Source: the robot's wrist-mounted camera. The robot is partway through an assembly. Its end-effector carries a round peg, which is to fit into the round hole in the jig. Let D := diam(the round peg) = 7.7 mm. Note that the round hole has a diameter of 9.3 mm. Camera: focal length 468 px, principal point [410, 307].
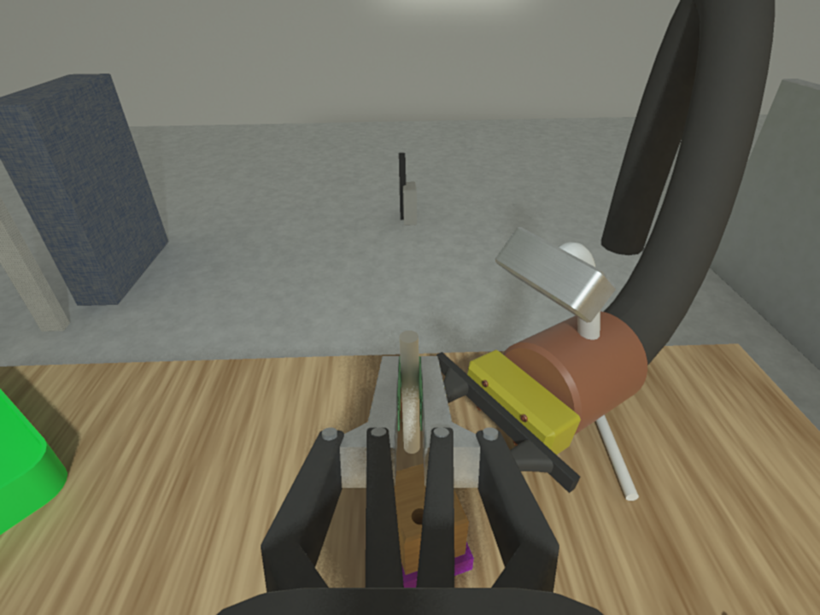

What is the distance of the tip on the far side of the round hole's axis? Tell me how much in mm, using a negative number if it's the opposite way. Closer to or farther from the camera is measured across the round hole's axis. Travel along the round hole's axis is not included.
10

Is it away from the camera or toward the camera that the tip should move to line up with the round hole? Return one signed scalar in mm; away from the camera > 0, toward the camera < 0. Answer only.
-10

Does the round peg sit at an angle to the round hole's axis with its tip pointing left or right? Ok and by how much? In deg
Right, 1°

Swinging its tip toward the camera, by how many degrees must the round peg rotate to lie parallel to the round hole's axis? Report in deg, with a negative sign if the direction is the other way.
1

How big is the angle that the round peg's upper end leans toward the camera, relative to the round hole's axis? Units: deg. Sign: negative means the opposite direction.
1
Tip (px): [411, 446]
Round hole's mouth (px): [420, 516]
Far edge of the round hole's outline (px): [420, 508]
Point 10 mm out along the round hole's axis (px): [420, 505]
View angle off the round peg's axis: 37°
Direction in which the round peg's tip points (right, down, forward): [0.02, 0.80, 0.59]
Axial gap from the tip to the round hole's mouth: 44 mm
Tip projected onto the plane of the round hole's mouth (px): [412, 498]
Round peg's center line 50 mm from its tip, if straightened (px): [411, 371]
